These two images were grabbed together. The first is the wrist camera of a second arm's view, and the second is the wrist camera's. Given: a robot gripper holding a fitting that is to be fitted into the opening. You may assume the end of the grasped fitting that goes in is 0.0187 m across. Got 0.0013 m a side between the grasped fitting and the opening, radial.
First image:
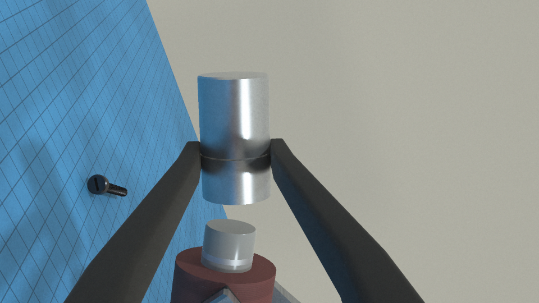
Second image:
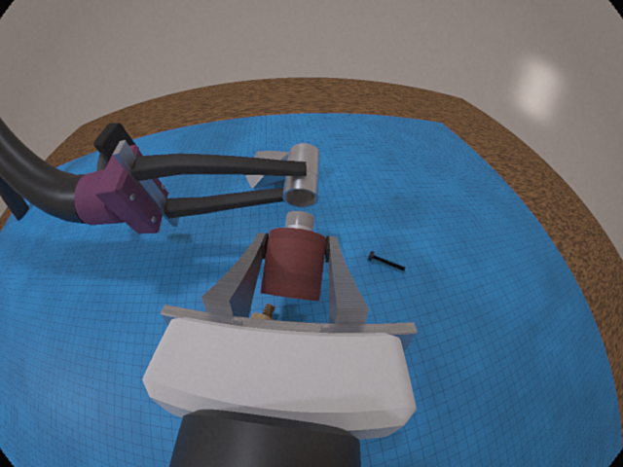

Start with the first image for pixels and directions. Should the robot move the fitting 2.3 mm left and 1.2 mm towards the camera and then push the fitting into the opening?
Not yet. That move goes the wrong way. Tilt the fitting's rear end 9° right and 4° away from the camera, pivoting on its tip. Move the fitting 2.3 mm right and 1.2 mm towards the camera. Then guide it straight in.
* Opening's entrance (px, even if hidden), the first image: [236, 194]
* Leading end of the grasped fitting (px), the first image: [231, 226]
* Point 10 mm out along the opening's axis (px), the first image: [237, 220]
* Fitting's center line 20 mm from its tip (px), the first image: [224, 278]
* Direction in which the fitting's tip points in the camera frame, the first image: [0.14, -0.98, -0.15]
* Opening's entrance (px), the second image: [300, 198]
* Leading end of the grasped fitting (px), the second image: [300, 216]
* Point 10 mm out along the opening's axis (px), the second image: [299, 211]
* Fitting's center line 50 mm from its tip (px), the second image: [290, 291]
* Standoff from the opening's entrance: 12.3 mm
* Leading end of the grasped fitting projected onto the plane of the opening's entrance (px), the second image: [302, 200]
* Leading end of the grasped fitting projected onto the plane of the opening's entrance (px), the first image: [230, 193]
